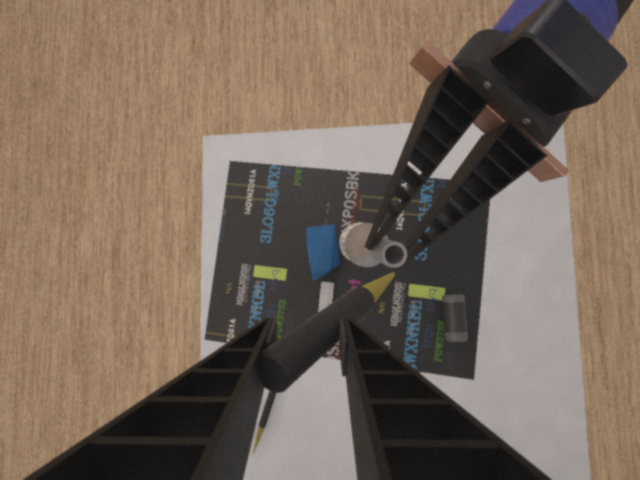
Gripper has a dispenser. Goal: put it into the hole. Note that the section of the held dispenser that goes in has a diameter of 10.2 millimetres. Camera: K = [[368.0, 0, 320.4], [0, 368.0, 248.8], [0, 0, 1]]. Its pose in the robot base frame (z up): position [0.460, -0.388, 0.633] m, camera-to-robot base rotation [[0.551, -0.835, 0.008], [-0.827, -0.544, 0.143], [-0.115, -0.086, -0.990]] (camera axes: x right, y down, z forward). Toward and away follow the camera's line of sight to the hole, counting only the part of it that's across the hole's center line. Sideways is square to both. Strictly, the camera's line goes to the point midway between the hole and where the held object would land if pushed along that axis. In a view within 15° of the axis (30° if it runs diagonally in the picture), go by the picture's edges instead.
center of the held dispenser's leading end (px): (393, 274)
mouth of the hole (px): (394, 254)
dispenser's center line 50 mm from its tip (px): (355, 304)
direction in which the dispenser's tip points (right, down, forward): [0.47, -0.19, 0.86]
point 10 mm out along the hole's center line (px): (399, 256)
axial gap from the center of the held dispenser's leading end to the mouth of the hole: 0.0268 m
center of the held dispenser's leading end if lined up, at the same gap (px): (408, 259)
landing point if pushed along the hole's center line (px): (380, 267)
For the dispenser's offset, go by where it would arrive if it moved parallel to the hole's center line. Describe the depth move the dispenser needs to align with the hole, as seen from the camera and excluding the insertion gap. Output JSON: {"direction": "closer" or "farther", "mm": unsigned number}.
{"direction": "farther", "mm": 4.4}
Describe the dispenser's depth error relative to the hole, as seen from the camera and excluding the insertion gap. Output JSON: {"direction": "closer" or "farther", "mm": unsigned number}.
{"direction": "closer", "mm": 4.4}
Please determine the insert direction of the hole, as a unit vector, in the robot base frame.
[0.03, 0.25, -0.97]
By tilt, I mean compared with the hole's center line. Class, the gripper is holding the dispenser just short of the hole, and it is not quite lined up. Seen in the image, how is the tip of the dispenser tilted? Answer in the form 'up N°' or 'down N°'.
up 19°
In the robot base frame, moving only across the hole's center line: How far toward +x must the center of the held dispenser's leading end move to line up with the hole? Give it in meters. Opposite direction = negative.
0.0107
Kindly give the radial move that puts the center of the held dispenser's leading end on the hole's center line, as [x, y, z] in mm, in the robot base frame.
[10.7, -2.5, -0.3]
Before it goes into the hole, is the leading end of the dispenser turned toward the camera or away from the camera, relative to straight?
away
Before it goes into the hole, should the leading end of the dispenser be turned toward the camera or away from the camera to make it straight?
toward
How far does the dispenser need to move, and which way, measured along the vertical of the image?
10.1 mm toward the top
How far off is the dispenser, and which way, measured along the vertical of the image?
10.1 mm toward the bottom
